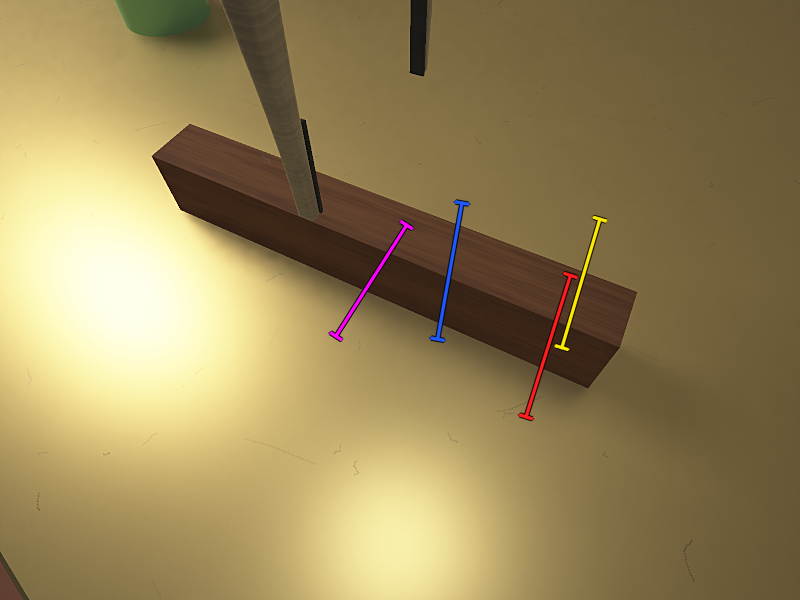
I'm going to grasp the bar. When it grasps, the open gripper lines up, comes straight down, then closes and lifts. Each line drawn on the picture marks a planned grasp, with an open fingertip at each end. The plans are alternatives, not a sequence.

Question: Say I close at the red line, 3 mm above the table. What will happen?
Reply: It's held firmly, and lifts cleanly.

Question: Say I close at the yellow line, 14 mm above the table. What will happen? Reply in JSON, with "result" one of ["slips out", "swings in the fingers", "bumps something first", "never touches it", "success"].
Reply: {"result": "bumps something first"}
